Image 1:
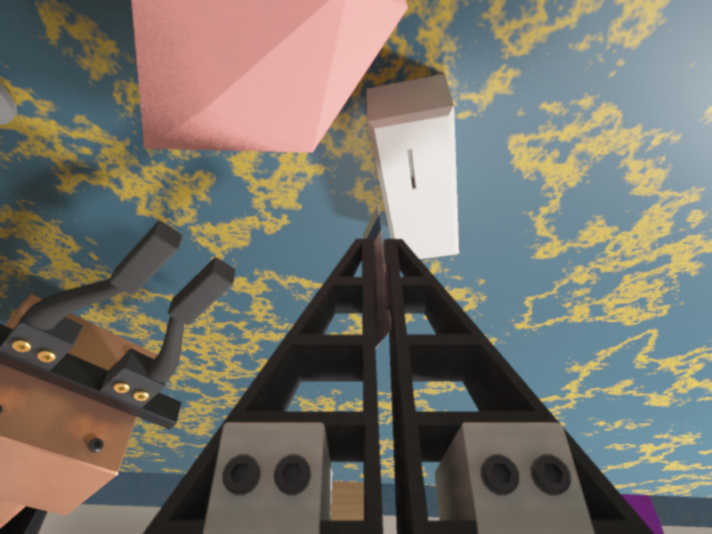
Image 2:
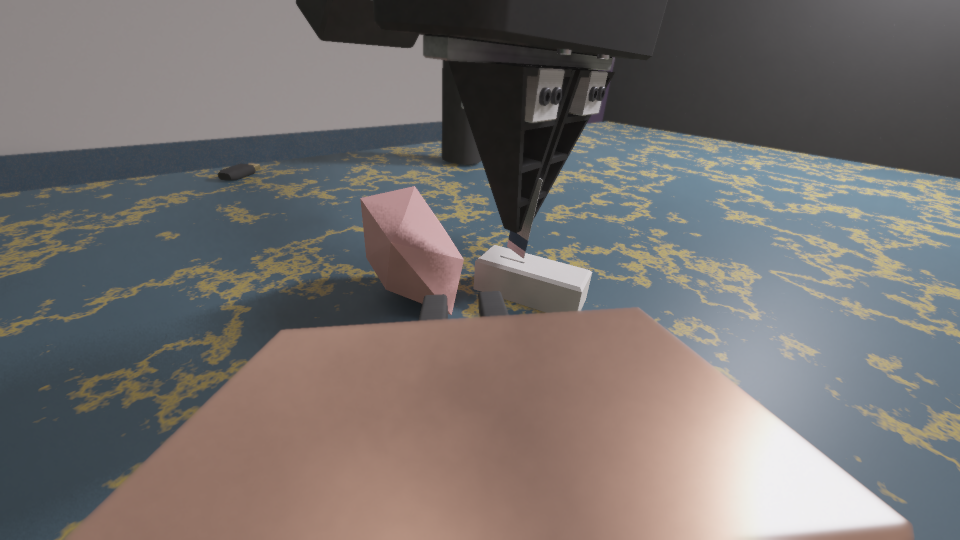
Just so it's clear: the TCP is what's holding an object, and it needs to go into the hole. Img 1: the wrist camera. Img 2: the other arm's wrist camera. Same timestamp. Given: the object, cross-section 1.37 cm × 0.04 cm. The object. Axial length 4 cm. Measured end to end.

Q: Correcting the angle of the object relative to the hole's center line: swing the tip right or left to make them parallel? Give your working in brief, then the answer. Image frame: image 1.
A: Tip at (370, 220)
30 mm back along its center line: (377, 306)
If it were straight, that would be at (372, 301)
The difference has a component of 5.0 px right
At about 3.86 px/mm, that's 5.0 / 3.86 = 1.3 mm
Its tail end leans asin(1.3 / 30) = 2° that way, so its tip points left
=> Right

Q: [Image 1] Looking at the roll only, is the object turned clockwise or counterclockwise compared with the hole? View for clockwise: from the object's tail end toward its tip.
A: Clockwise

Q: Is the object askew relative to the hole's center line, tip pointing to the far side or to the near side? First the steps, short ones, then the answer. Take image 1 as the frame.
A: If it were straight, the object would be seen about 43° from end-on
It's seen about 48° from end-on
Its tail end leans 48 - 43 = 5° to the far side, so its tip points to the near side
=> Near side

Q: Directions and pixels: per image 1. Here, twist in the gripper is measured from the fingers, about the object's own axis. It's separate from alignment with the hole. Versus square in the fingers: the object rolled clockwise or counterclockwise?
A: Clockwise

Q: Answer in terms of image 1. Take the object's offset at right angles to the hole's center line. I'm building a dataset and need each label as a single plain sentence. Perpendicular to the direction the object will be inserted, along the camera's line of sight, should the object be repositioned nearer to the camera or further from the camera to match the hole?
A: It should be repositioned nearer to the camera.

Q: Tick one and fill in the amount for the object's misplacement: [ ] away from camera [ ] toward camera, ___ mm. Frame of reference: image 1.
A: Away from camera, 7.8 mm
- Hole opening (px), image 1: (411, 170)
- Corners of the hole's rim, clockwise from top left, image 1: (406, 150), (411, 149), (415, 188), (411, 189)
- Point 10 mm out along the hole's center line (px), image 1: (414, 191)
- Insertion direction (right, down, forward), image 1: [0.01, -0.76, 0.65]
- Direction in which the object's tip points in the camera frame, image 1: [-0.05, -0.81, 0.59]
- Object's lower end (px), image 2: (515, 252)
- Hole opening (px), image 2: (511, 259)
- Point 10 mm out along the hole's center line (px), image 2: (513, 243)
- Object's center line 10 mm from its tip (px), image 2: (519, 234)
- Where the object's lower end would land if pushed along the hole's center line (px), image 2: (512, 273)
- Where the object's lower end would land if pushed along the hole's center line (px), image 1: (369, 193)

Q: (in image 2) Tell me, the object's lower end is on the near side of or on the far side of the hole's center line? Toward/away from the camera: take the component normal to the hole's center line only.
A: Near side

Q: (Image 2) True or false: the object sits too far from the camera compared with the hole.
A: False

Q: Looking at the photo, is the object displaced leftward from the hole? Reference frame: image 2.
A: No

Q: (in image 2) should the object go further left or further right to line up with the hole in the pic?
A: further left
